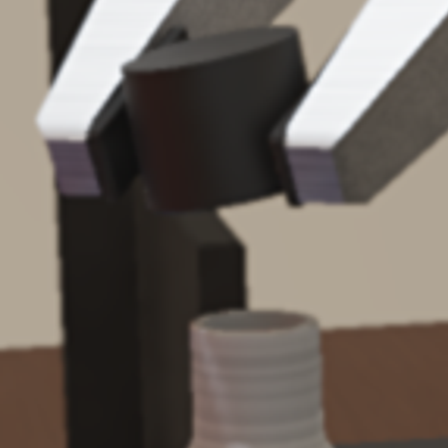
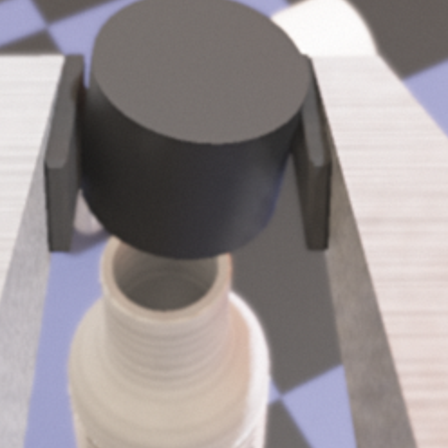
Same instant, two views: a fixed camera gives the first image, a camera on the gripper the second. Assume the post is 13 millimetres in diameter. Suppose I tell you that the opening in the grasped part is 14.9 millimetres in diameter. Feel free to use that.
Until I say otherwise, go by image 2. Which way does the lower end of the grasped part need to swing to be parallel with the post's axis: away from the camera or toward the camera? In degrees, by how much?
Away, 5°

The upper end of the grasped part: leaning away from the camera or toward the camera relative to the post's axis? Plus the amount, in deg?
Away, 5°
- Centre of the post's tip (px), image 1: x=254, y=321
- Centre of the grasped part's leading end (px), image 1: x=237, y=190
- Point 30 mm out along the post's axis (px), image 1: x=245, y=30
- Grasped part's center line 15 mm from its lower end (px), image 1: x=208, y=47
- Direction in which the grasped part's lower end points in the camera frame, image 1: [0.23, 0.95, 0.20]
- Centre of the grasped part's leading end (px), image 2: x=178, y=181
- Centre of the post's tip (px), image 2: x=165, y=265
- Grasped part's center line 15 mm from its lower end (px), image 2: x=200, y=62
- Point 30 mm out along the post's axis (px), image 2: x=159, y=64
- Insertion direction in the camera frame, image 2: [-0.02, 0.67, 0.74]
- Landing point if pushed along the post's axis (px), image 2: x=179, y=263
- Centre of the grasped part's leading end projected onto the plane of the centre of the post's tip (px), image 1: x=242, y=320

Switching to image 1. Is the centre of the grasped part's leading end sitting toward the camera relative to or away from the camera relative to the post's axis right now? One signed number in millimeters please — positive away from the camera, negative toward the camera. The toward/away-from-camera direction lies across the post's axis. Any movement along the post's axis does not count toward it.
0.5

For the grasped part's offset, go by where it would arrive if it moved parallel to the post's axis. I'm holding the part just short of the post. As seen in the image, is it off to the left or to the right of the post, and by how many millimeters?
To the left, 1.3 mm

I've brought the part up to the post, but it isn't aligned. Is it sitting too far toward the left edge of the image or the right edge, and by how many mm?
The left edge, 1.3 mm
